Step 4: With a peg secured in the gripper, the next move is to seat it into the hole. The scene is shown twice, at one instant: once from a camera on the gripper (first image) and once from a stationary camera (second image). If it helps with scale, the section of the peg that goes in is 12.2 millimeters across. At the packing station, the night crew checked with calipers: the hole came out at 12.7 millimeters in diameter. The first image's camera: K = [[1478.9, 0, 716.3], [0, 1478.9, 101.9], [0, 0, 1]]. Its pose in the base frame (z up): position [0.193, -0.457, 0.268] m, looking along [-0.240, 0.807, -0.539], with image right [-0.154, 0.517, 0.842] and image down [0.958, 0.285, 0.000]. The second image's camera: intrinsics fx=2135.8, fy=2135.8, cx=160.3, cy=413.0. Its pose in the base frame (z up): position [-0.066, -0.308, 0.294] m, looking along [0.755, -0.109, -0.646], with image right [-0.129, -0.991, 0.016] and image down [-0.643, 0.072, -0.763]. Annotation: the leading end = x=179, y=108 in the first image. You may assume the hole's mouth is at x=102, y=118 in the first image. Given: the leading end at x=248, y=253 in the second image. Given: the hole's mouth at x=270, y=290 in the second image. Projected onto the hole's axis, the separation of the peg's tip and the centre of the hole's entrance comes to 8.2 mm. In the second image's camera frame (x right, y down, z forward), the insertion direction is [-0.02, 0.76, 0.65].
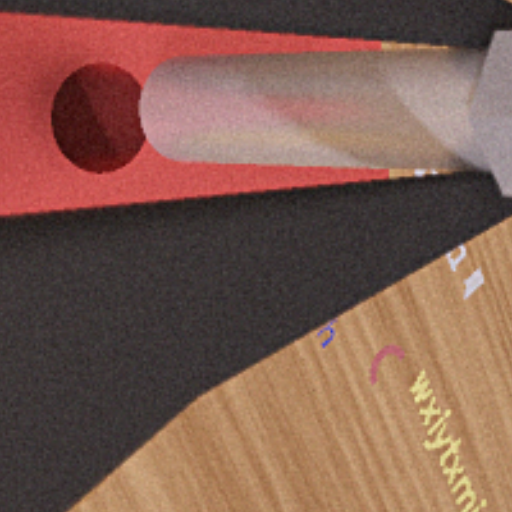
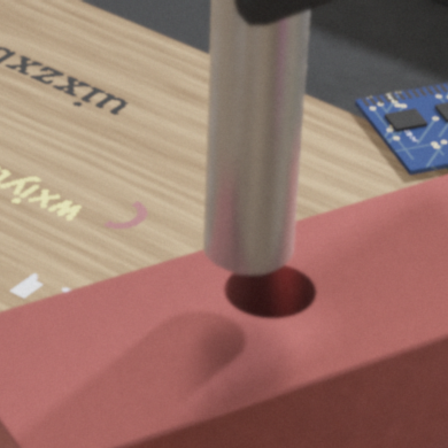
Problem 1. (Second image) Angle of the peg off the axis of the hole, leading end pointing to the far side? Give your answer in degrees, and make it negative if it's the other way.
0
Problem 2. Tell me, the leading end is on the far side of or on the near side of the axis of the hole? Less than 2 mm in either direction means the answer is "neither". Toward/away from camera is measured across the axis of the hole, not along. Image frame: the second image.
Near side
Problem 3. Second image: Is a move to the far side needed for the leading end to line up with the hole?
Yes
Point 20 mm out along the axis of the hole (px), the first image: x=217, y=119
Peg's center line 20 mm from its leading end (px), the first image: x=301, y=108
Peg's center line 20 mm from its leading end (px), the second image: x=254, y=127
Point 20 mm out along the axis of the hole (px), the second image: x=277, y=168
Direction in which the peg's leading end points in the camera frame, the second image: [-0.02, 0.76, 0.65]
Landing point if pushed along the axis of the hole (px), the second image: x=245, y=302
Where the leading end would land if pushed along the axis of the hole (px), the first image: x=134, y=108
